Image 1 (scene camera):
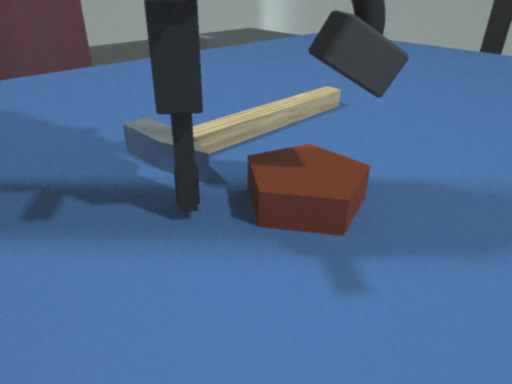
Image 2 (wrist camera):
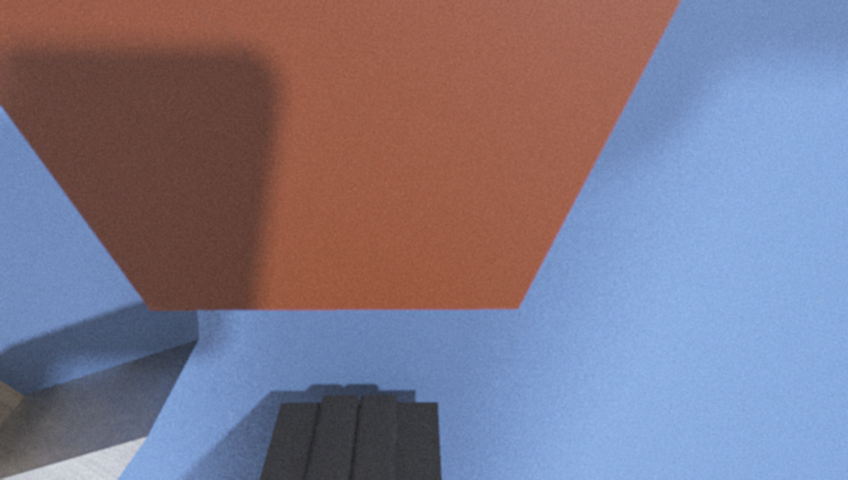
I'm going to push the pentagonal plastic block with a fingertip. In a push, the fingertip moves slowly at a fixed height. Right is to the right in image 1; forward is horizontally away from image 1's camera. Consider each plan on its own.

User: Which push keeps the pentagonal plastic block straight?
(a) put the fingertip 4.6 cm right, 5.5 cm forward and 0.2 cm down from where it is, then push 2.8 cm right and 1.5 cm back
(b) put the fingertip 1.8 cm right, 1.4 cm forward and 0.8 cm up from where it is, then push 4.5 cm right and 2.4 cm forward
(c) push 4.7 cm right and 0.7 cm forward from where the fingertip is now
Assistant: (c)

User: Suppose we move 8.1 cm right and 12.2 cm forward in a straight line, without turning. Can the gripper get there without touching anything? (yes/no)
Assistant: no

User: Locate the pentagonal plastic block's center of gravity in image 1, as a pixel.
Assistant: [305, 185]

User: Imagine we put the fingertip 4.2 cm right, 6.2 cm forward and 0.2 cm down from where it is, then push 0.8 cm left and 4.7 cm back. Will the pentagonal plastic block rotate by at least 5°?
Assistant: Yes

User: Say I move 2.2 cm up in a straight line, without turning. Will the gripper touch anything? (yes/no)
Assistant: no

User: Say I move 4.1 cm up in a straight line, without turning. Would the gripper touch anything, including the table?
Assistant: No

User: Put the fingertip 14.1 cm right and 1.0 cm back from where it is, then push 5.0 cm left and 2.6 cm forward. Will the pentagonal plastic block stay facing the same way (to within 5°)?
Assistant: No
